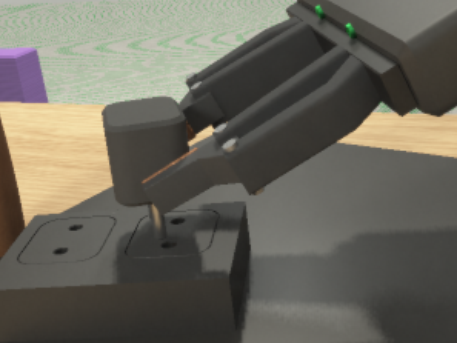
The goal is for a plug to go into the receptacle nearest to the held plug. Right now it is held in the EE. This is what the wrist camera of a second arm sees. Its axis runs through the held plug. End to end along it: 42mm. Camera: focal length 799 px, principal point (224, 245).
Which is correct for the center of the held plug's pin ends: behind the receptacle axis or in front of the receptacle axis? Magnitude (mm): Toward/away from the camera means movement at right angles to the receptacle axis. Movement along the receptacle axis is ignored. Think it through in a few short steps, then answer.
Tip at (158, 227), receptacle at (173, 232)
Gap along the axis ≈ 2.1 mm
Pushed straight in, it lands at (159, 233)
Its miss has a component of 1.8 px away from the viewer
Scale that way ≈ 1.17 px/mm
Offset = 1.8 / 1.17 = 1.5 mm
So: behind, 1.5 mm

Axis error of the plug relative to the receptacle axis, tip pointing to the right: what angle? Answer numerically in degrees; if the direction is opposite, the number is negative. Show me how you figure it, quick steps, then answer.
Tip at (158, 227)
30 mm back along its center line: (146, 146)
If it were straight, that would be at (144, 147)
The difference has a component of 2.3 px to the right
At about 2.98 px/mm, that's 2.3 / 2.98 = 0.8 mm
Its top leans asin(0.8 / 30) = 2° that way, so its tip points to the left
So: -2

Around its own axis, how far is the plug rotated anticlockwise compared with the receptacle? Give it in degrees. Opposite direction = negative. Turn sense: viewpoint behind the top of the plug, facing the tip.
16
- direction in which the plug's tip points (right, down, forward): [0.10, 0.91, 0.40]
